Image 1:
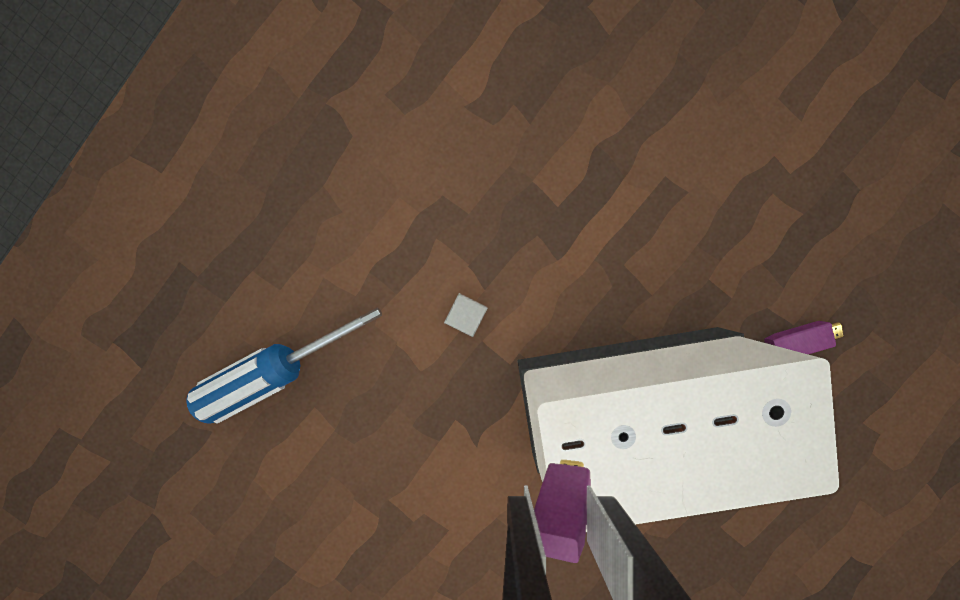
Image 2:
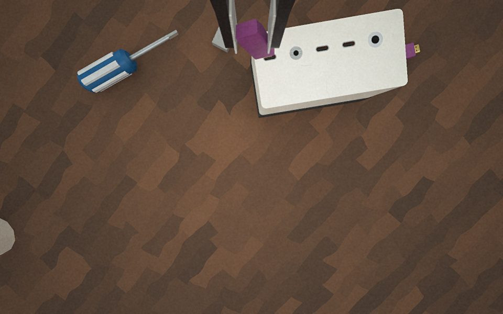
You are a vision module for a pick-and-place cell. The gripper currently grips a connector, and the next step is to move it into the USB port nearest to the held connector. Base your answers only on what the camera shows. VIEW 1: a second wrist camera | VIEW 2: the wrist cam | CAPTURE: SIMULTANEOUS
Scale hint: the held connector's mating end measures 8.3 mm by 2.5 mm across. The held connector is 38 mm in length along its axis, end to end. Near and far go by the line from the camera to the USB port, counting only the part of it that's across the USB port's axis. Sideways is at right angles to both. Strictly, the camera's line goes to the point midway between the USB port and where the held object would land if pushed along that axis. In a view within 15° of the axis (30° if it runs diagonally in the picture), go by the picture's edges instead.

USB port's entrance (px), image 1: (572, 445)
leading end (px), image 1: (571, 463)
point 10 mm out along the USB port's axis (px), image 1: (580, 459)
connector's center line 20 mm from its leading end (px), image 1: (563, 500)
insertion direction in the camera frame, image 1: [0.00, -0.09, 1.00]
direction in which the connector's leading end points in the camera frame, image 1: [0.36, -0.14, 0.92]
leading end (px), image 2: (267, 55)
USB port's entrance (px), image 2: (269, 57)
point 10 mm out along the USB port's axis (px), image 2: (271, 51)
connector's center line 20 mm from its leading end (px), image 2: (257, 43)
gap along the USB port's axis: 0.0087 m
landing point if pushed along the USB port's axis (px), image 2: (266, 60)
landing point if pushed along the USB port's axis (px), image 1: (566, 450)
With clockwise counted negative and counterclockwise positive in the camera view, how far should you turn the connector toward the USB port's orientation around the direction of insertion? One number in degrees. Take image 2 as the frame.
+5°
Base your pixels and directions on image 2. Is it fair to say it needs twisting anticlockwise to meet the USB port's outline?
Yes
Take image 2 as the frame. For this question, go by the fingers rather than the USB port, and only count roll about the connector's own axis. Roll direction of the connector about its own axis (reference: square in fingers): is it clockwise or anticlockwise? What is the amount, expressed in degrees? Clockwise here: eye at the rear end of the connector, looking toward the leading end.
5 degrees anticlockwise
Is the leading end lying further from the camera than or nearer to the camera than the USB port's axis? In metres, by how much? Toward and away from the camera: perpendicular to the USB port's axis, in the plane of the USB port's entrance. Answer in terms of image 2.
0.0026 m nearer
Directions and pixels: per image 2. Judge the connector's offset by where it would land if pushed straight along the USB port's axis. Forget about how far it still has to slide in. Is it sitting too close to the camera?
Yes
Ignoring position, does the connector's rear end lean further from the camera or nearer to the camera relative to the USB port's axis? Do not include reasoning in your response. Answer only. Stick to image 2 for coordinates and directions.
nearer
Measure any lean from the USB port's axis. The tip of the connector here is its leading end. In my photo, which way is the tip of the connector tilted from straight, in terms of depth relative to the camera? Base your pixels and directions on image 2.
Away from the camera
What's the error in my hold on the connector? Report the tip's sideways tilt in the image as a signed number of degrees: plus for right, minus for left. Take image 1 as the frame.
20°
